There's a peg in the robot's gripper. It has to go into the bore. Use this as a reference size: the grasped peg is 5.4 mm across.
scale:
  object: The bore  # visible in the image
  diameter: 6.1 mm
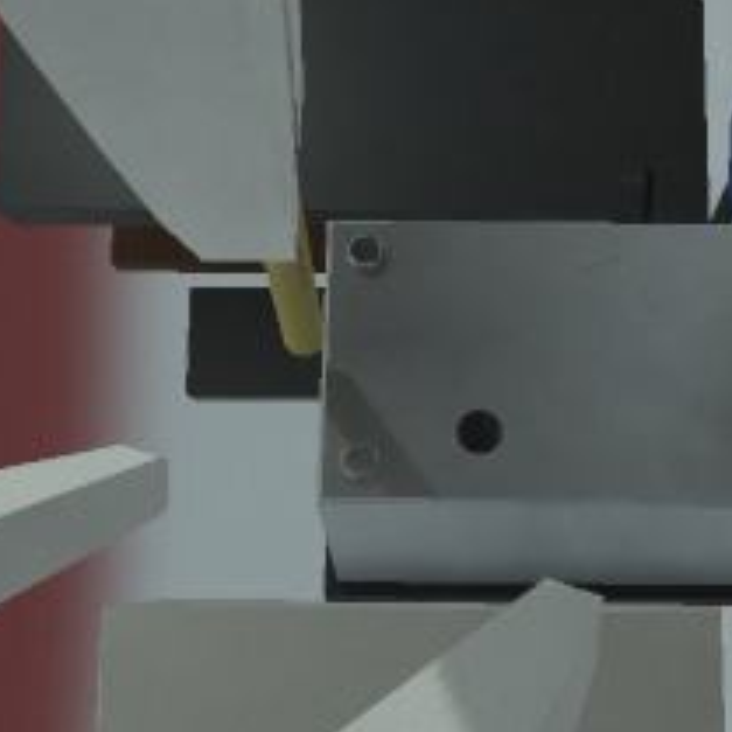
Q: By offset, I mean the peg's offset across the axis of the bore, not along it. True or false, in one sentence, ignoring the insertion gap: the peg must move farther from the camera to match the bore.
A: False, it must not move farther from the camera.
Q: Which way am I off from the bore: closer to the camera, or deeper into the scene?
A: Deeper into the scene.
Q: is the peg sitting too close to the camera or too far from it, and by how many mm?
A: too far from the camera, 13.0 mm
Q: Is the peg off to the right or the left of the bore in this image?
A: The left
